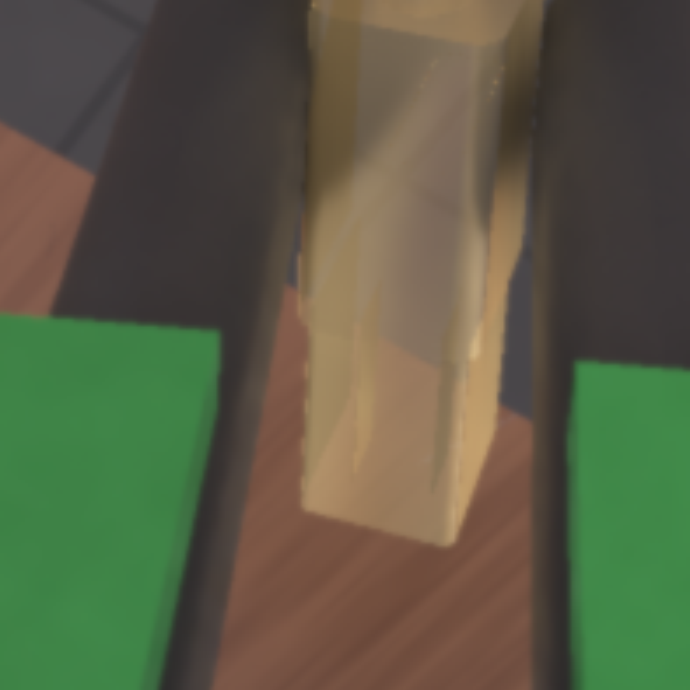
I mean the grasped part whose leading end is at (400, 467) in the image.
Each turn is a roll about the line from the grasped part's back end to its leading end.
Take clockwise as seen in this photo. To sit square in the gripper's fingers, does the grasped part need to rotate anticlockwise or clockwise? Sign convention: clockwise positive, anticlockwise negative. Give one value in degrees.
-13
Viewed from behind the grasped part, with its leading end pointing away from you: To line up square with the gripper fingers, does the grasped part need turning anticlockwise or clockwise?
Anticlockwise
